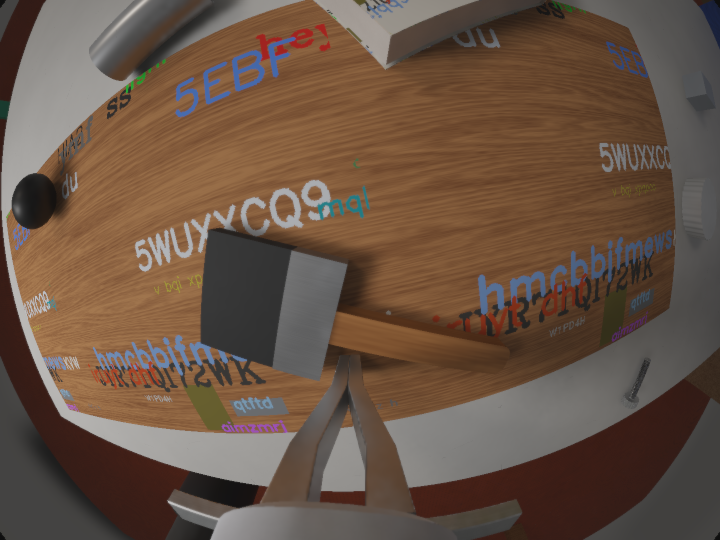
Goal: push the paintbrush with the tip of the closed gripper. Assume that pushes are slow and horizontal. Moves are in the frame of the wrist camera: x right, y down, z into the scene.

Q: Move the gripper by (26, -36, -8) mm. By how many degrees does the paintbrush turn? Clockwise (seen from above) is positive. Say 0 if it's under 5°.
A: -24

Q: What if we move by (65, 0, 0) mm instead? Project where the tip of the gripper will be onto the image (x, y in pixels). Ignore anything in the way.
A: (465, 361)

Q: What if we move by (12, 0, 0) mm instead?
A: (373, 366)

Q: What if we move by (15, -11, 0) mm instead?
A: (377, 346)
